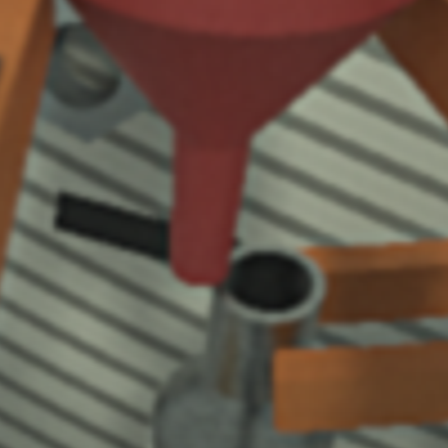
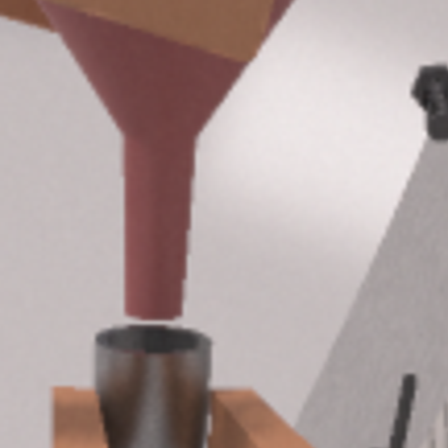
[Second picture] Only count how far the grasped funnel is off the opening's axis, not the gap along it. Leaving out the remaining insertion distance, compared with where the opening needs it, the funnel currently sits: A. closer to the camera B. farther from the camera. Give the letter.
B
